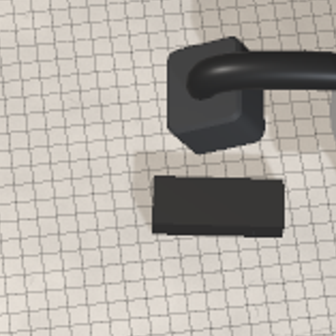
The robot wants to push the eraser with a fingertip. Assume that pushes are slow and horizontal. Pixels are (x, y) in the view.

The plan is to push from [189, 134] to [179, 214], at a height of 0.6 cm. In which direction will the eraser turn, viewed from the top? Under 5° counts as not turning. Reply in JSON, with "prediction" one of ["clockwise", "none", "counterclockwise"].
{"prediction": "counterclockwise"}
